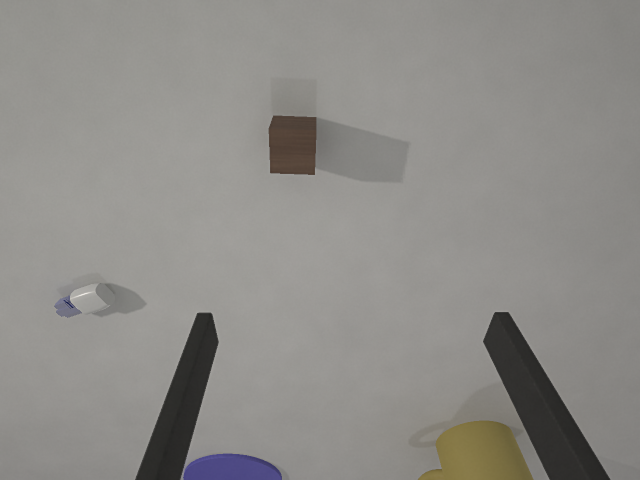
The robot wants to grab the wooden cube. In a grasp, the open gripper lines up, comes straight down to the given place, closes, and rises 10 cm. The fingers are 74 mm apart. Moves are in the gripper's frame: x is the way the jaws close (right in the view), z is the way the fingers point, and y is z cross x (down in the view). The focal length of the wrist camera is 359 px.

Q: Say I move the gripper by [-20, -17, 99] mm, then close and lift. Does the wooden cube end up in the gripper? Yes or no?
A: Yes

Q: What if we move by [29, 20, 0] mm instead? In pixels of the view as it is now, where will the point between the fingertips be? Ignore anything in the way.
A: [443, 372]

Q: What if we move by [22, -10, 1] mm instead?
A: [437, 298]
